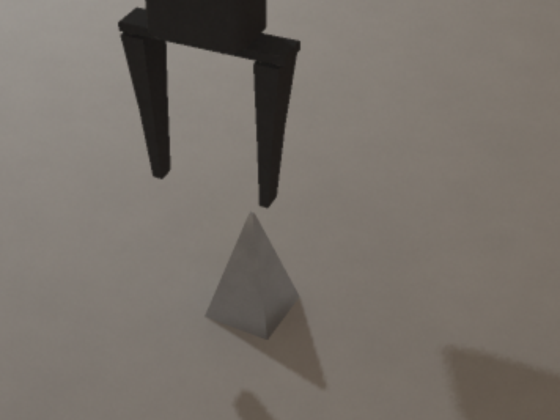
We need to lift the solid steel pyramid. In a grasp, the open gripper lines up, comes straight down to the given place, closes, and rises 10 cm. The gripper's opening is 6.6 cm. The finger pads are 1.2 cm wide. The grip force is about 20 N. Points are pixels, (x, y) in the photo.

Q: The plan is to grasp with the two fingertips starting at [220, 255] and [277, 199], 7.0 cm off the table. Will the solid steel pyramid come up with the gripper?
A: Yes
